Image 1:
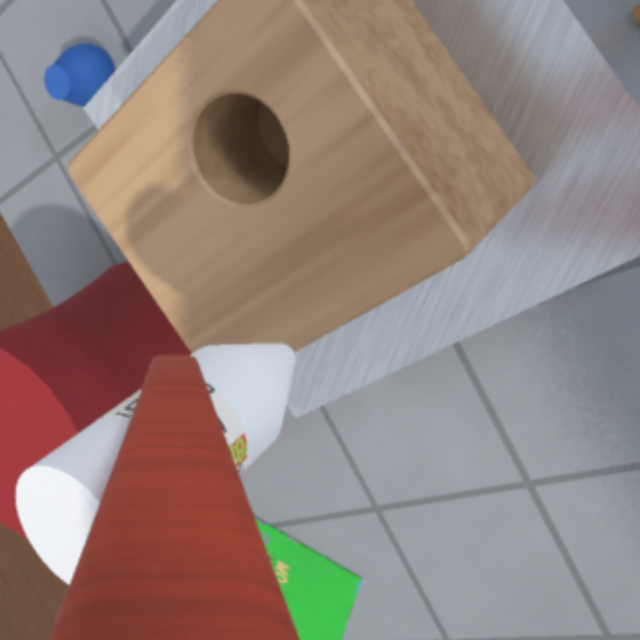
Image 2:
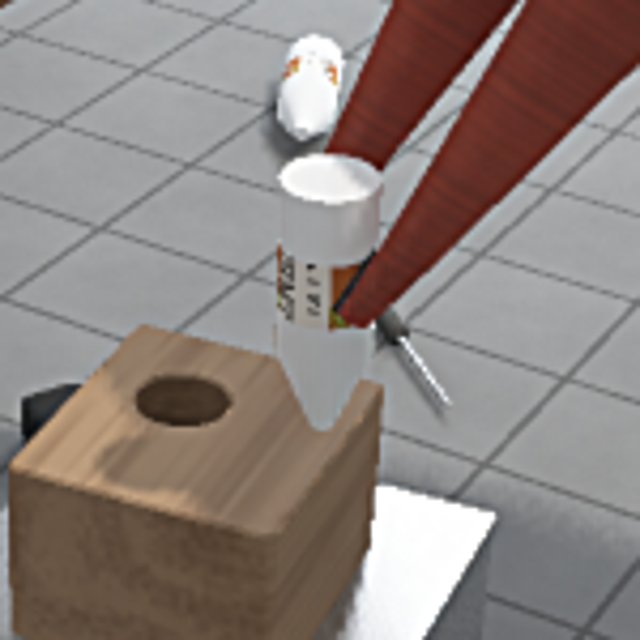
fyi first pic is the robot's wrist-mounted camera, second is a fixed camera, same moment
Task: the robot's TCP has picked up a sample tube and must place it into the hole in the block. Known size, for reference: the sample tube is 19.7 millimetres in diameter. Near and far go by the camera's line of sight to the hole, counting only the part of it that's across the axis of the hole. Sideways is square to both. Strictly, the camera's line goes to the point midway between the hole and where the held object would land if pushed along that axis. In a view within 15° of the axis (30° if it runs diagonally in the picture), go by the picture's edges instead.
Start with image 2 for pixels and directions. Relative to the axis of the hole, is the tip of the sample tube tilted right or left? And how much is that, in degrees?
right, 1.2°
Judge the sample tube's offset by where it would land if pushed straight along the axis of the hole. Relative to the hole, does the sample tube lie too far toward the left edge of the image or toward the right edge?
It lies too far toward the right edge.
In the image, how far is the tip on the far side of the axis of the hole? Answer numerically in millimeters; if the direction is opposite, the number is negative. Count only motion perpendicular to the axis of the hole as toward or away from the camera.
-22.6
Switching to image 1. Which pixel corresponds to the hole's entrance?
(237, 151)
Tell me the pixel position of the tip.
(283, 355)
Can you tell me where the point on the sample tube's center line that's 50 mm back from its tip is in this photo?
(103, 504)
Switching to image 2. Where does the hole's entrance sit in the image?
(182, 399)
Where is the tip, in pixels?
(321, 423)
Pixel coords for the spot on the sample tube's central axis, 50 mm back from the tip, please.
(329, 209)
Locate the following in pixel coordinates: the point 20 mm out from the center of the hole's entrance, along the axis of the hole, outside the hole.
(185, 318)
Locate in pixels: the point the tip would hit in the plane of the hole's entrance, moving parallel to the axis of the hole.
(319, 463)
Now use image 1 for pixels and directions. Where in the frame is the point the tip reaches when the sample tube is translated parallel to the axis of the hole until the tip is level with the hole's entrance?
(307, 334)
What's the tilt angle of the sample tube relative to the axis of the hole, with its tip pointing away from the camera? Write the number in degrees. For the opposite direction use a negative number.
-0.9
